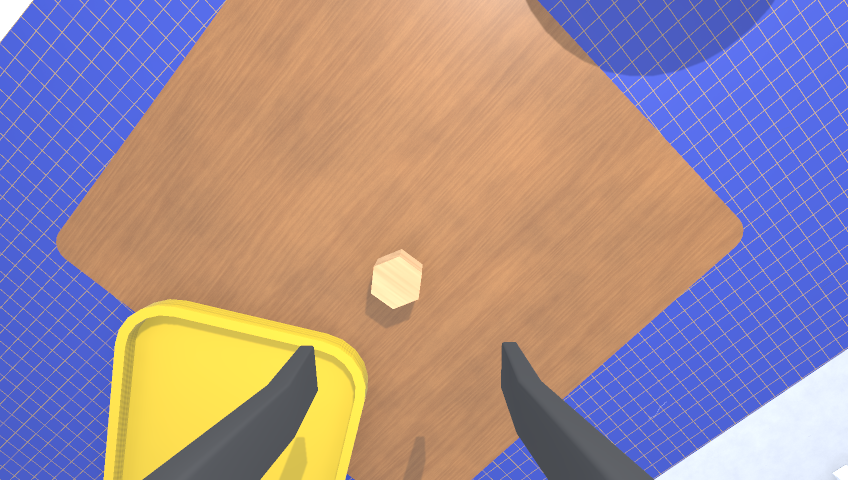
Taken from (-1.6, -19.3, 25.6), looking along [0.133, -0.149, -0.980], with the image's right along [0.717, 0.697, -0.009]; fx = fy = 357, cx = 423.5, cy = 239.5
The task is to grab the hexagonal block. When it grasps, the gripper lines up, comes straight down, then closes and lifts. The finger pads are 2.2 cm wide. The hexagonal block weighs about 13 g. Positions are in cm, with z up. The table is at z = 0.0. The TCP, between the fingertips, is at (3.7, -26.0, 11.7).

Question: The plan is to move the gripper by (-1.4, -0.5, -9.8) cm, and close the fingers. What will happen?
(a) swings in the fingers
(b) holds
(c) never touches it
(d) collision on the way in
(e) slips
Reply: b

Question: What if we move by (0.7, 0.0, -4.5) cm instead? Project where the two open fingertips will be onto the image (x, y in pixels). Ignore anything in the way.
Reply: (350, 332) and (493, 329)

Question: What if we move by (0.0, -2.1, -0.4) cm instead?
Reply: (288, 394) and (465, 391)

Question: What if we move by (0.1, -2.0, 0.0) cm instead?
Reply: (289, 399) and (470, 396)

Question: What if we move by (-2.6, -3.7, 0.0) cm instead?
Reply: (216, 385) and (398, 381)

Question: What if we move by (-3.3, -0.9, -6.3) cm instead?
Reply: (296, 285) and (430, 283)

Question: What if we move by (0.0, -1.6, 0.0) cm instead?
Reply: (291, 393) and (474, 390)
